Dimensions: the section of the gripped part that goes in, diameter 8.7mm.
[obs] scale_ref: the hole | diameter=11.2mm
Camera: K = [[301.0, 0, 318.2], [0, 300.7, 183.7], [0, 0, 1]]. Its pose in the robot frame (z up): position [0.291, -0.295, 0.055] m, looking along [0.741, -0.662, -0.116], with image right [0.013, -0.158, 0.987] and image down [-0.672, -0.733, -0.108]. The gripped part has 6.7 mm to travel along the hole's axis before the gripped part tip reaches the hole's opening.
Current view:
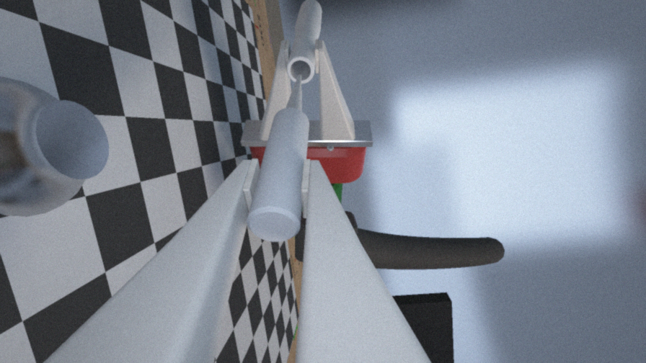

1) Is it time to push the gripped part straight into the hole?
Yes. It's lined up and straight, so guide it straight in.
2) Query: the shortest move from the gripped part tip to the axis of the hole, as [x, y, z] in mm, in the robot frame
[0.0, 0.0, 0.0]
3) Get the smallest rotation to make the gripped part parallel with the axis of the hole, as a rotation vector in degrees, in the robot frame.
[0, 0, 0]
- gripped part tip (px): [299, 75]
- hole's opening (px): [300, 70]
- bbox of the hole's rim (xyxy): [290, 60, 310, 80]
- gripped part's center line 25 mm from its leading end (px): [295, 97]
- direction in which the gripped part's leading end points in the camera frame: [0.02, -0.67, 0.74]
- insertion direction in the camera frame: [0.02, -0.67, 0.74]
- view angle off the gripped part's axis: 23°
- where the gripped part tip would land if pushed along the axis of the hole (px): [300, 70]
